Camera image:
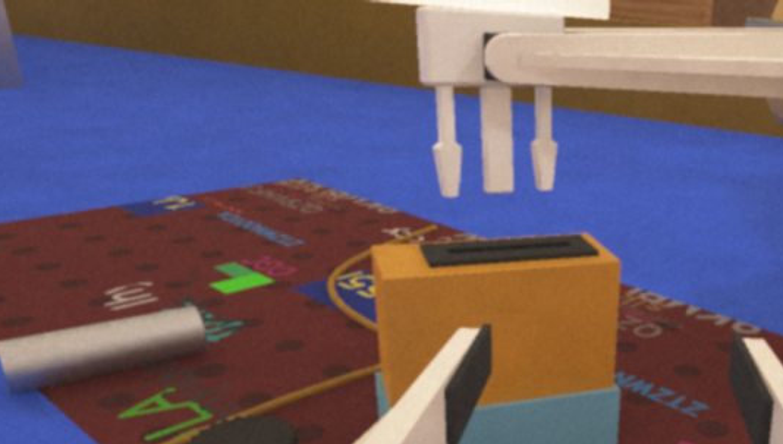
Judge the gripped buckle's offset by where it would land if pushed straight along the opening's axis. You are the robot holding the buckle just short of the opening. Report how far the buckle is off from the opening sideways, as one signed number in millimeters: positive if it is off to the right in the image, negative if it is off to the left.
-3.1 mm

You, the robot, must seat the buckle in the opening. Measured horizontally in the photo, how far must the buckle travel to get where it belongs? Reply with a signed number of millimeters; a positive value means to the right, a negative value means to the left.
+3.1 mm

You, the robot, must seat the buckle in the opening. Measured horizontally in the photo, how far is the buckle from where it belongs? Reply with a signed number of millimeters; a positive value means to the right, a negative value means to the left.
-3.1 mm

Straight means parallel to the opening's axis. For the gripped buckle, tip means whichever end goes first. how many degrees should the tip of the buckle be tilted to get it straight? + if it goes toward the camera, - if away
-5°

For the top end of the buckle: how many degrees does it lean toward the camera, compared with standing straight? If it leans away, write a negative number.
-5°

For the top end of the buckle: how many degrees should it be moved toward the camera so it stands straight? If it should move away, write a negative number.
+5°
